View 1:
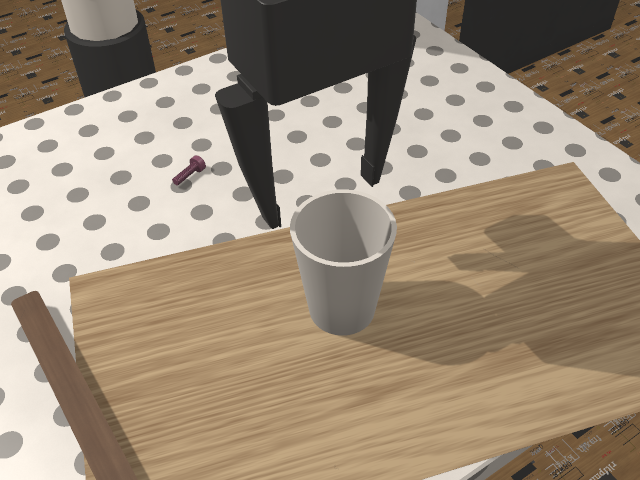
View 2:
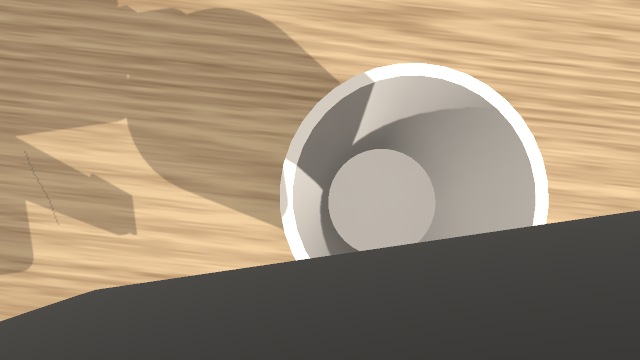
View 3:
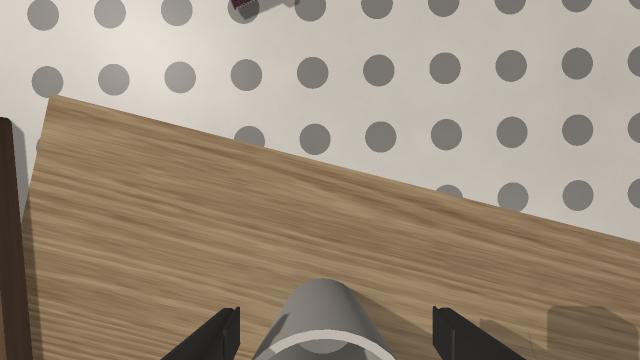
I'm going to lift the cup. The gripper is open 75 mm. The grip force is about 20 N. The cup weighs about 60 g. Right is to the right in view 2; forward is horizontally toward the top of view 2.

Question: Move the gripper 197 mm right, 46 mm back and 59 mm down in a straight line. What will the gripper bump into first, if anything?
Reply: Nothing
